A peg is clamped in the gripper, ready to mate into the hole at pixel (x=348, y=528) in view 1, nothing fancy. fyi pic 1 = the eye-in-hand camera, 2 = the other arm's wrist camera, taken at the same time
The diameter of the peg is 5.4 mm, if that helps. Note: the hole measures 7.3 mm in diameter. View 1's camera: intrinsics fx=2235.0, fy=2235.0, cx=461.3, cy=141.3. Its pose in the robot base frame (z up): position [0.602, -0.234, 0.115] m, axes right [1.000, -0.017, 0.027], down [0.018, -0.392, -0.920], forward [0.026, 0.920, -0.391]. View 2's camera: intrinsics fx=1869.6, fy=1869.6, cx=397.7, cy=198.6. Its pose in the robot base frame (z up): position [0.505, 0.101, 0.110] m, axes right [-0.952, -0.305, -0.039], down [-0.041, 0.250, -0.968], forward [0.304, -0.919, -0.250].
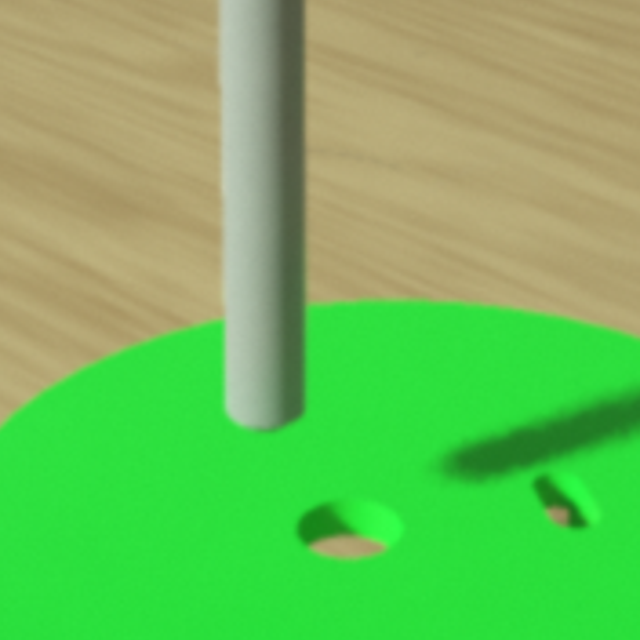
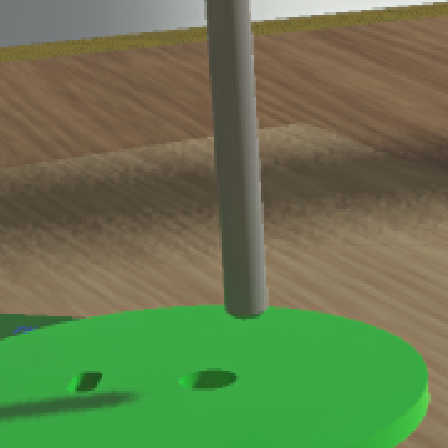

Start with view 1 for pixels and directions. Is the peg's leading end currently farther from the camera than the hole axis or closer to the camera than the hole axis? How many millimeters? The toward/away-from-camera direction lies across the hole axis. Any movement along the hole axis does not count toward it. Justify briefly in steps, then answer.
View 1: leading end at [266, 418], hole at [348, 528]
View 2: leading end at [246, 314], hole at [208, 379]
Let g be the gap along the axis, d the offset away from view 1's camera, and s the offset to the right in view 1
s ≈ -5.6 mm
In view 1 it looks 7.3 mm out along the axis: 0.84 g + 0.54 d + 0.01 s = 7.3
In view 2 it looks 7.7 mm out along the axis: 0.94 g - 0.31 d + 0.13 s = 7.7
Solving: g = 8.9 mm, d = -0.2 mm
So: 0.2 mm closer

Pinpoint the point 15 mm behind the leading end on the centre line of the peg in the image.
[264, 217]

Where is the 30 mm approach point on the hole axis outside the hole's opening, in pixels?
[352, 128]

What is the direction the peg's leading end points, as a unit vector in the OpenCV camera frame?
[-0.03, 0.92, 0.39]

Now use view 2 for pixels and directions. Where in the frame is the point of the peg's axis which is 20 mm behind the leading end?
[237, 158]

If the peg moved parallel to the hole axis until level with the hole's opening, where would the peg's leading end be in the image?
[251, 381]

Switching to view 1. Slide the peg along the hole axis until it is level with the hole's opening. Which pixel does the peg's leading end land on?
[267, 530]
